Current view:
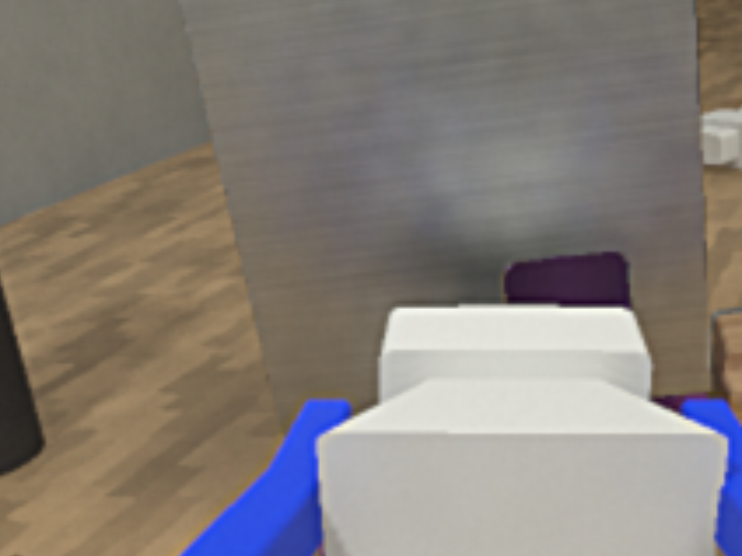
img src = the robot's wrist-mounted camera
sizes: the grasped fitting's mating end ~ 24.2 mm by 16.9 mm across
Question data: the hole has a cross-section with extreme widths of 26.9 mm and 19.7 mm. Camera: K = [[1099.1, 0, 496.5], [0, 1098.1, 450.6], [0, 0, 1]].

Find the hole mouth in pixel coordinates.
(568, 301)
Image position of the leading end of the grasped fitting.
(509, 344)
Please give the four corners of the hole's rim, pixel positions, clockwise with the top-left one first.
(501, 265), (627, 250), (634, 337), (511, 351)
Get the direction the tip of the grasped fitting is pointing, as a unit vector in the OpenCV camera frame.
[-0.01, -0.46, 0.89]
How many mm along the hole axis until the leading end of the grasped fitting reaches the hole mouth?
21.2 mm
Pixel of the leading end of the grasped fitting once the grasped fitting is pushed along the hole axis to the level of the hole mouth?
(508, 309)
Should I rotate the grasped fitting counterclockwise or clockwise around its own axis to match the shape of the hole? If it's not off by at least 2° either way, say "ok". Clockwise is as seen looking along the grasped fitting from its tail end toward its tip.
Counterclockwise
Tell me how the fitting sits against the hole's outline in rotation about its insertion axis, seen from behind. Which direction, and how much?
Clockwise, 8 degrees
